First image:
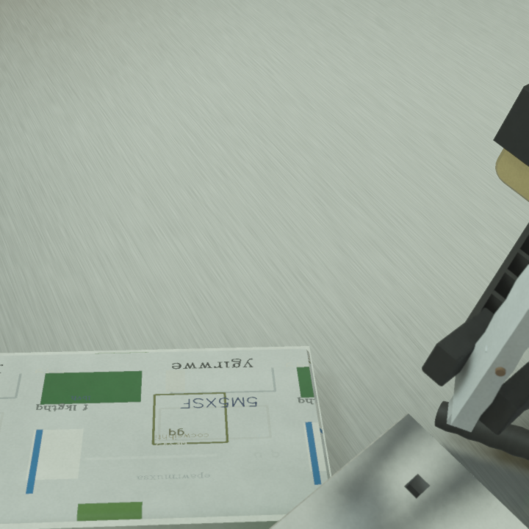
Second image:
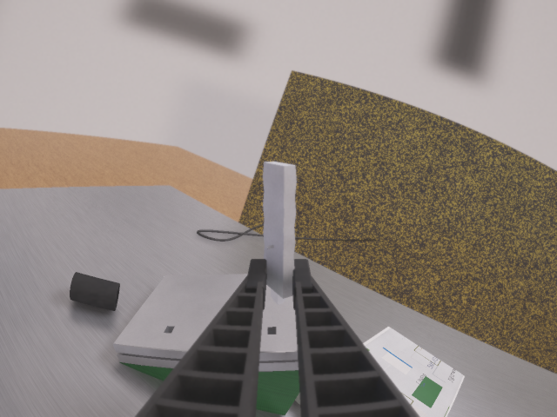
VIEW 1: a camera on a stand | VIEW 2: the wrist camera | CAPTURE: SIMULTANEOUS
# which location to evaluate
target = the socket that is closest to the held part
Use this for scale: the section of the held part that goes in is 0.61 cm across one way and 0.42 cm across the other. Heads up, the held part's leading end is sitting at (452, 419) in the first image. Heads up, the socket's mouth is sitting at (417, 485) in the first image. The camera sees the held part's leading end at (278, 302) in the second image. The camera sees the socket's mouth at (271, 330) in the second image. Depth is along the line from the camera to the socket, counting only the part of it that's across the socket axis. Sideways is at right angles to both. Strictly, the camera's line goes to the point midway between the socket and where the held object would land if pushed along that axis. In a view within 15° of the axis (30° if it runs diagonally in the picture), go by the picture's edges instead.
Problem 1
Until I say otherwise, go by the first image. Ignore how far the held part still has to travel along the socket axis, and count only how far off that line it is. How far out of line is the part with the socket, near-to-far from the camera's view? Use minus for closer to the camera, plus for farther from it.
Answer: +6.8 mm
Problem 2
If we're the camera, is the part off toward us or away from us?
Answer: away from us
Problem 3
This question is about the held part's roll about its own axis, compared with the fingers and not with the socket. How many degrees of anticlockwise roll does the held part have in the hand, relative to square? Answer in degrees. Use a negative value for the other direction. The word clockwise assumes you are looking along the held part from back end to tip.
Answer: 31
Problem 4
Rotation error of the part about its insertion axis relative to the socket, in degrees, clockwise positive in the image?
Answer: -31
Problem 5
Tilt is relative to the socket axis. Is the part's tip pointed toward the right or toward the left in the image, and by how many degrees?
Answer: Toward the right, 3°
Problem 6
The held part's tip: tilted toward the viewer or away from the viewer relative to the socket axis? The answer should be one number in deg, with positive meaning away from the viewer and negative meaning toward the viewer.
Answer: -1
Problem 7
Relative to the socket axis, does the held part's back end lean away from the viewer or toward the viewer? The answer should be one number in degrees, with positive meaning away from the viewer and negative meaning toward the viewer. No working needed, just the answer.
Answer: 1
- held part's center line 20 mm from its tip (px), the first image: (485, 369)
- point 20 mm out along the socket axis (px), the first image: (450, 445)
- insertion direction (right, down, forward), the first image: [-0.31, 0.64, 0.70]
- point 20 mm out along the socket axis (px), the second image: (268, 295)
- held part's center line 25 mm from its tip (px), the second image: (278, 249)
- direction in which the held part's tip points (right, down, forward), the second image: [0.00, 0.97, 0.25]
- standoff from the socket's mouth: 20.2 mm
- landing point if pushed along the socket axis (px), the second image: (280, 338)
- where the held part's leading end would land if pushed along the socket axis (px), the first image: (418, 461)
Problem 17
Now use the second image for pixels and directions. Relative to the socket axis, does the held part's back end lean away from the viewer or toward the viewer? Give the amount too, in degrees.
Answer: 1° toward
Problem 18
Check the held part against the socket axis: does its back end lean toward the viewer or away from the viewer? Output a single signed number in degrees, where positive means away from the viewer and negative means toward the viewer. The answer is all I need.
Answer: -1
